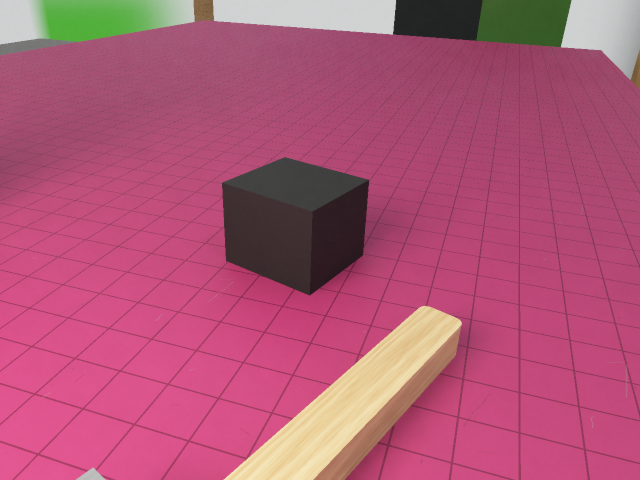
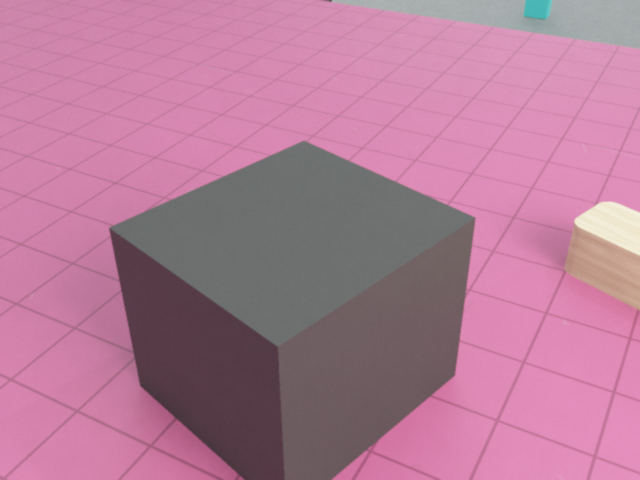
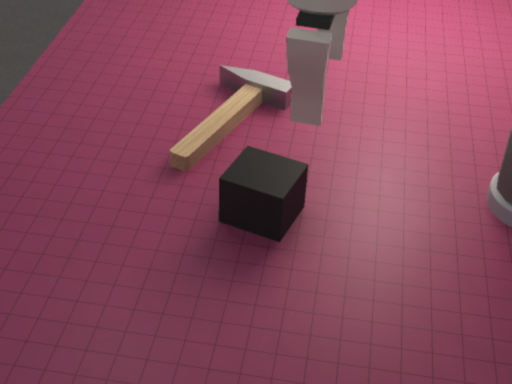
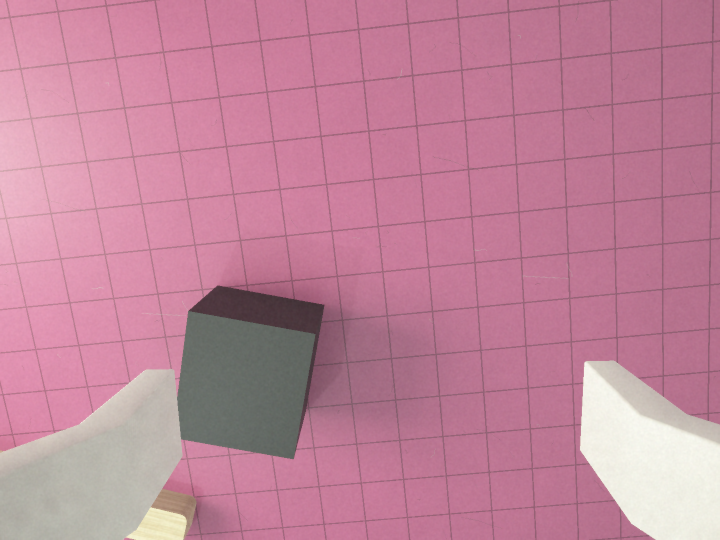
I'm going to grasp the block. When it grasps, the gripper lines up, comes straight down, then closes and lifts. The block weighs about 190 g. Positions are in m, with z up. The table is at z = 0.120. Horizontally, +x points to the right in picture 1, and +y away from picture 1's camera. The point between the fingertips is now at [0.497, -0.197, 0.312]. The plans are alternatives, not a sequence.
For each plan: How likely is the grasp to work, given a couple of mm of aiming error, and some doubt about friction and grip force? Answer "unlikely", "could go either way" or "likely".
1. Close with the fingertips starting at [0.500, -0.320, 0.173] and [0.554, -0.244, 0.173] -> could go either way
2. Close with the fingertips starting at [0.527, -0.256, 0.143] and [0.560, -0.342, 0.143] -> unlikely
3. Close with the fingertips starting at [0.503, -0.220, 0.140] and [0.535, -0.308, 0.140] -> unlikely
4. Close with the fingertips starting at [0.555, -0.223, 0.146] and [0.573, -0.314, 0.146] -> unlikely
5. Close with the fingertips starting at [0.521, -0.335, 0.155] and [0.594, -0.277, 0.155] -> unlikely
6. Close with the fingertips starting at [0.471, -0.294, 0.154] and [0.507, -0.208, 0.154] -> unlikely
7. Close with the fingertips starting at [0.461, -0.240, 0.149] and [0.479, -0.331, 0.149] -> unlikely
